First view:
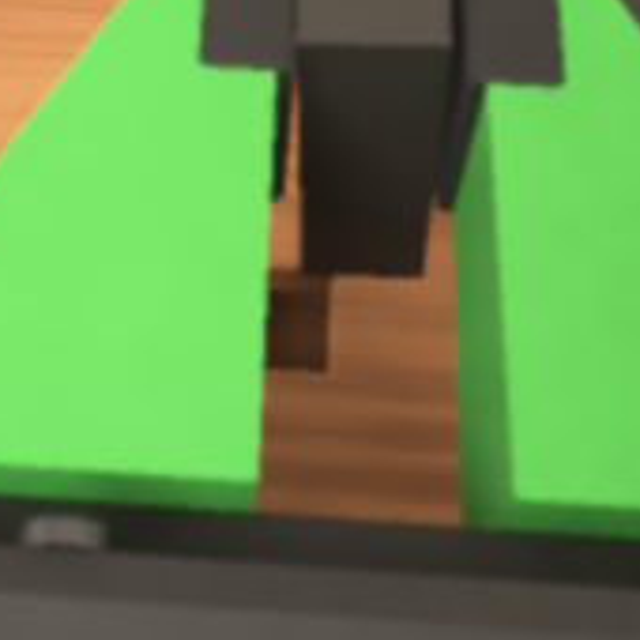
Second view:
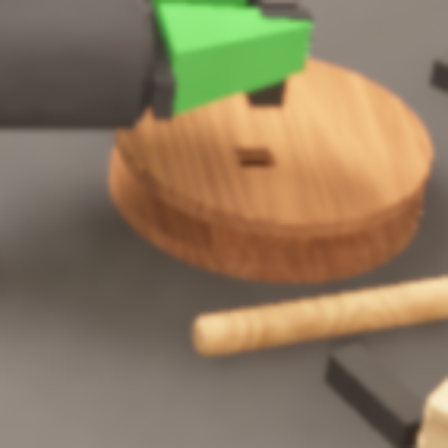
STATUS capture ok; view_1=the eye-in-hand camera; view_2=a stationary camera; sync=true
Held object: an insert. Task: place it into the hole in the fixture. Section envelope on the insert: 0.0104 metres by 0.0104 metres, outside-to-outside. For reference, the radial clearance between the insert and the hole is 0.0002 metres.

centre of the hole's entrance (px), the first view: (277, 315)
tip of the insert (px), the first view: (361, 222)
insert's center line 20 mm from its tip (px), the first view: (367, 96)
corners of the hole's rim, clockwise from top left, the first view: (225, 262), (332, 269), (331, 371), (219, 363)
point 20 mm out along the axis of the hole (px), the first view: (286, 218)
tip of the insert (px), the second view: (263, 100)
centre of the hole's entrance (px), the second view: (255, 156)
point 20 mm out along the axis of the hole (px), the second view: (264, 100)
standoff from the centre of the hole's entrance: 23.9 mm
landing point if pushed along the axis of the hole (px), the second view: (252, 167)
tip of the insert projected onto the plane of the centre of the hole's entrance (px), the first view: (340, 339)
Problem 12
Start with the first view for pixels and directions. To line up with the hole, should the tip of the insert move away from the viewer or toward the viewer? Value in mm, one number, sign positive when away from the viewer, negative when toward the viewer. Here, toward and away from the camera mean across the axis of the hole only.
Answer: 1.4
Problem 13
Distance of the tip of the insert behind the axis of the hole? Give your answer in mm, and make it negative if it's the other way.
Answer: -1.4
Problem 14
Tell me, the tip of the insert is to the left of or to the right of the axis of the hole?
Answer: right
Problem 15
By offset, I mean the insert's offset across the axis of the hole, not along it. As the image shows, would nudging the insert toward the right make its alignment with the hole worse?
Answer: Yes
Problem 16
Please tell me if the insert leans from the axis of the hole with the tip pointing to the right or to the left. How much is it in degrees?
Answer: 3.5 degrees right
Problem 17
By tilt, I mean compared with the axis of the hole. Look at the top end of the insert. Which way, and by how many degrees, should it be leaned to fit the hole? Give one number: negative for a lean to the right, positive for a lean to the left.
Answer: -3.5°
